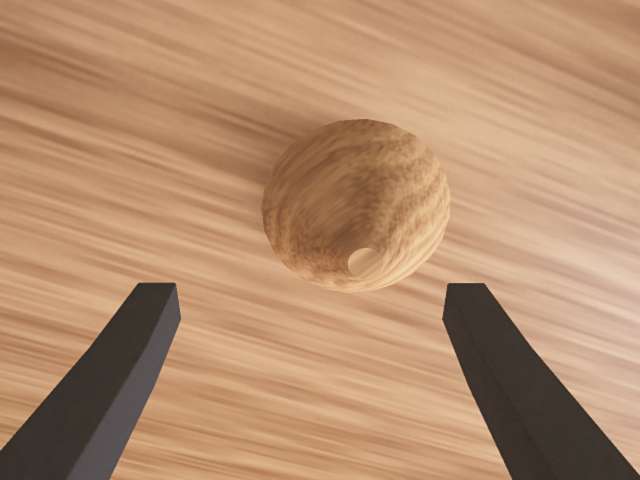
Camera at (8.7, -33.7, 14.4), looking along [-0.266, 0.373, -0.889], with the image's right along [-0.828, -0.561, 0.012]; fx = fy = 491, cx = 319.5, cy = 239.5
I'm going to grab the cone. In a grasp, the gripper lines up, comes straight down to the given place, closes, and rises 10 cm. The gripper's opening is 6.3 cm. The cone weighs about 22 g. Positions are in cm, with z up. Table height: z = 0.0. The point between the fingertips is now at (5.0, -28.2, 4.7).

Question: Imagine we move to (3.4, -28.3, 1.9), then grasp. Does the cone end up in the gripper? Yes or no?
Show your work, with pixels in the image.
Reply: Open fingertips: (252, 267) and (464, 268)
Their height above the table: 1.9 cm
Way in: clear.
The fingers overlap it by 1.3 cm from their tips.
They meet a corner or a slope.
That's too steep for friction to hold.
Answer: No
